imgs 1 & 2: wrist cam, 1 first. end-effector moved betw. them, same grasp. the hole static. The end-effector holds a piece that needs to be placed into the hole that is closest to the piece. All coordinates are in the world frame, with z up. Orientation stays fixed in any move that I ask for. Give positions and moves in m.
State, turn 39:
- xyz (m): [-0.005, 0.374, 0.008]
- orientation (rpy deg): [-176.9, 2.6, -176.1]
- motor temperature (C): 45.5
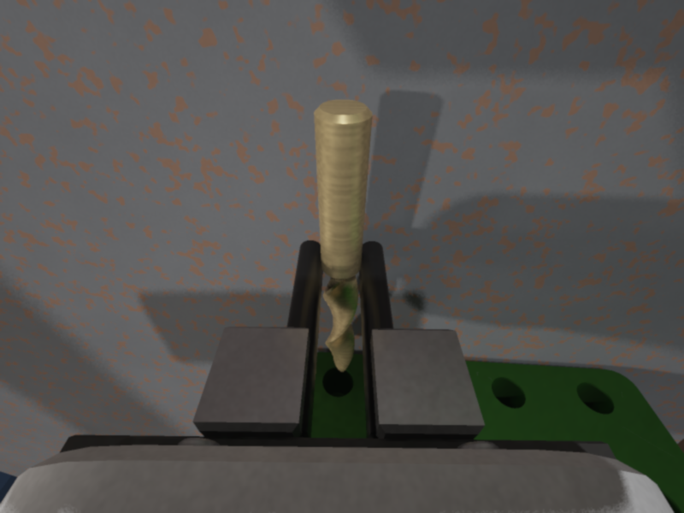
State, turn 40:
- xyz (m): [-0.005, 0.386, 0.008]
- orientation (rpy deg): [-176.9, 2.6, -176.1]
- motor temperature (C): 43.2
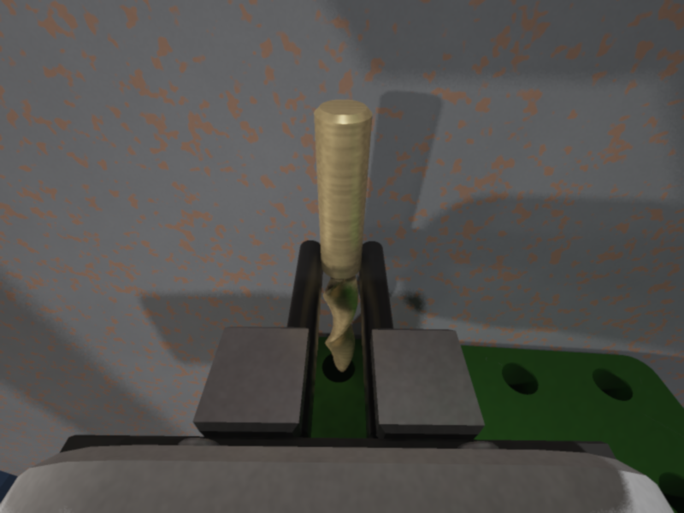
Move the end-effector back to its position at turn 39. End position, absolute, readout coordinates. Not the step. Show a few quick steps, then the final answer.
Now at [-0.005, 0.386, 0.008]
Move by [0.000, -0.012, 0.000]
x: -0.005 + 0.000 = -0.005
y: 0.386 - 0.012 = 0.374
z: 0.008 + 0.000 = 0.008
=> [-0.005, 0.374, 0.008]

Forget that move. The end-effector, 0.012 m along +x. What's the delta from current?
[0.012, 0.000, 0.000]

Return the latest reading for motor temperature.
43.2 C
